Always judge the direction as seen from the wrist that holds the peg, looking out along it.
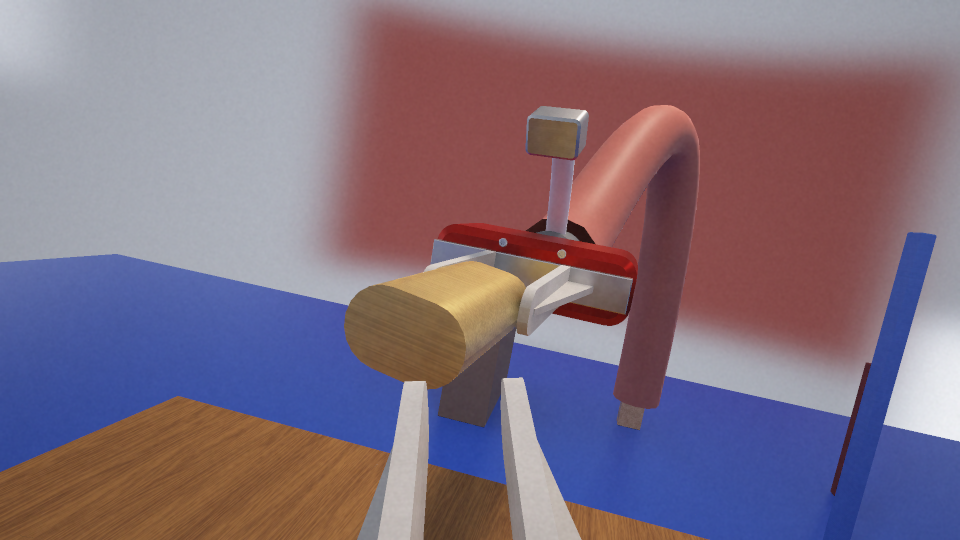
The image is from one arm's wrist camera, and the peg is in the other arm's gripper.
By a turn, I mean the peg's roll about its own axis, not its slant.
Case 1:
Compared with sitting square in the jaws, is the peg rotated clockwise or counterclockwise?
Counterclockwise
